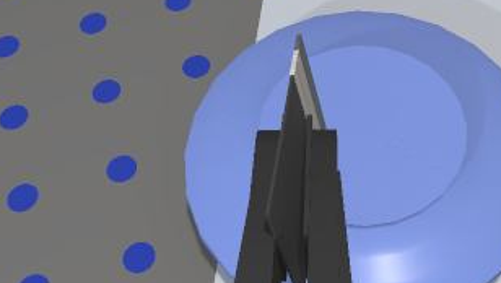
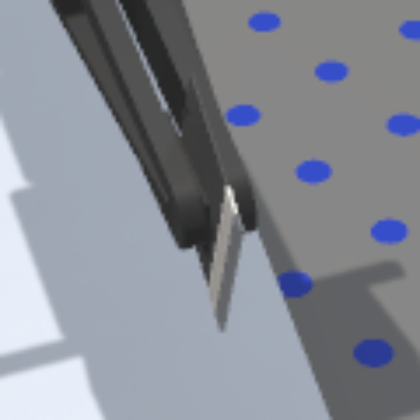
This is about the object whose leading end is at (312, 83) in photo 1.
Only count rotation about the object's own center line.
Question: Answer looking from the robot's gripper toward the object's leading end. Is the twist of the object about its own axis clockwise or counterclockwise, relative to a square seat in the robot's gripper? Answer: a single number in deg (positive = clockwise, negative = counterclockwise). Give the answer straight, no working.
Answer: -9

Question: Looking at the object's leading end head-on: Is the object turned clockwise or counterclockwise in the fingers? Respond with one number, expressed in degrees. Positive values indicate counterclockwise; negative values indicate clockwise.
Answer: -9

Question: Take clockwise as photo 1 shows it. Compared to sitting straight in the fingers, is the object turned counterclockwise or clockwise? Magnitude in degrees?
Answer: 9° counterclockwise

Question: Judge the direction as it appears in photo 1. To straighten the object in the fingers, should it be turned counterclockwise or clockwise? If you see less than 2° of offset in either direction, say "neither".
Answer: clockwise
